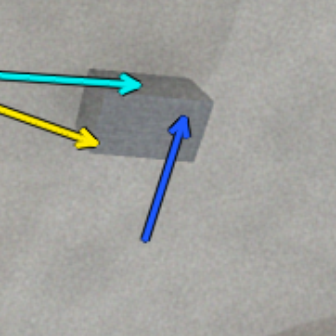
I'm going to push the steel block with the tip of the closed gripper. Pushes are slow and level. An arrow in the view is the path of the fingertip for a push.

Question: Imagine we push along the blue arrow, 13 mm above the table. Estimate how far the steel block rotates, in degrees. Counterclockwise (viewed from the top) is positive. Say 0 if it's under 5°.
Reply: 36
